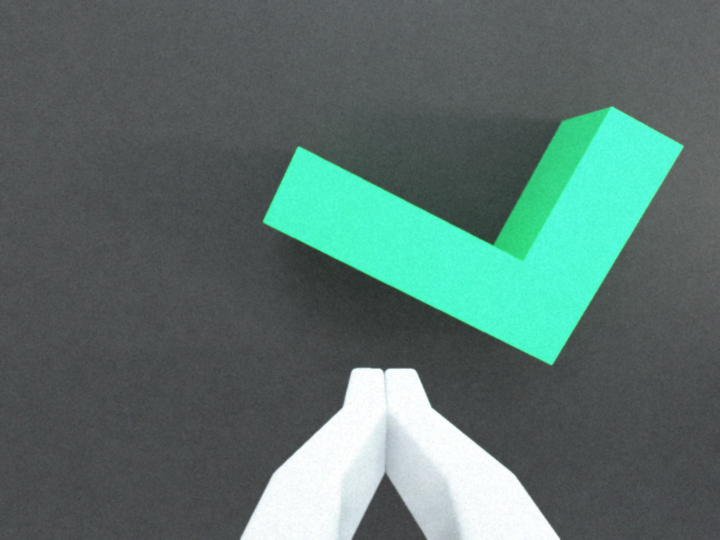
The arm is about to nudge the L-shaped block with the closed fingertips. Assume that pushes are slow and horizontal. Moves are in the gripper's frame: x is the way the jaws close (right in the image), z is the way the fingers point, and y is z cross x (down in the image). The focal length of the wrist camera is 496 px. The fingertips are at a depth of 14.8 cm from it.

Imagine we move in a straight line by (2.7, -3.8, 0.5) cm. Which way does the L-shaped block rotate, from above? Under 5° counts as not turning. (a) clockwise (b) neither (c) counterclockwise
c
